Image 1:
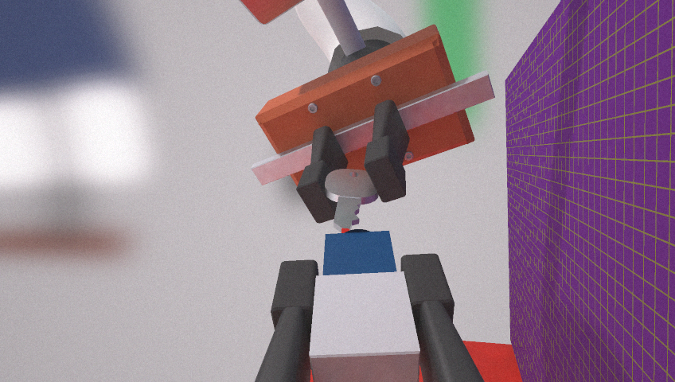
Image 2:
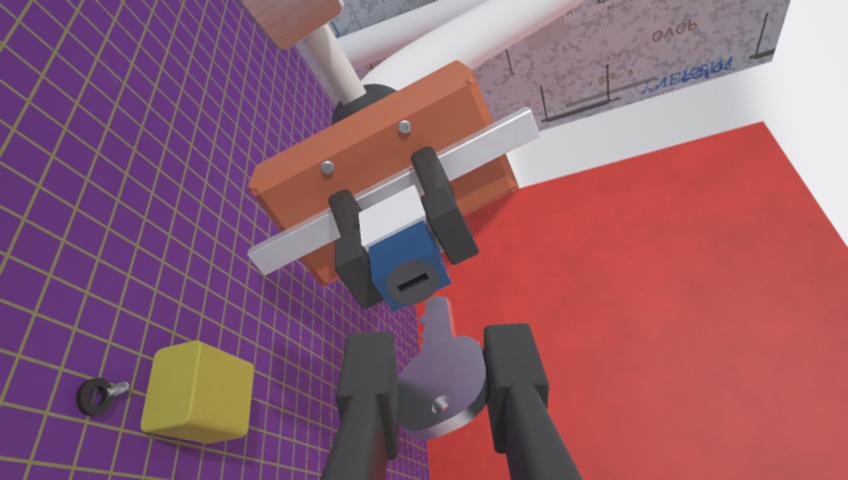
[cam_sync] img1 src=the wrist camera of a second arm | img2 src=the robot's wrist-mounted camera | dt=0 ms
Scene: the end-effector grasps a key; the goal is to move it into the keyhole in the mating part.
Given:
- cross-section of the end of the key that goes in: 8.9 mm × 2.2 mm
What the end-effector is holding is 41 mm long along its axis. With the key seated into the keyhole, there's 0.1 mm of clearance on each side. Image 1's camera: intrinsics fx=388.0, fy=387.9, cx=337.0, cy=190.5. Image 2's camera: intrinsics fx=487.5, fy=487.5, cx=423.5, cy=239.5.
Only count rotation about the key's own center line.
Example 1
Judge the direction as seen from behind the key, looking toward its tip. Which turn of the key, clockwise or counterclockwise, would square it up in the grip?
clockwise
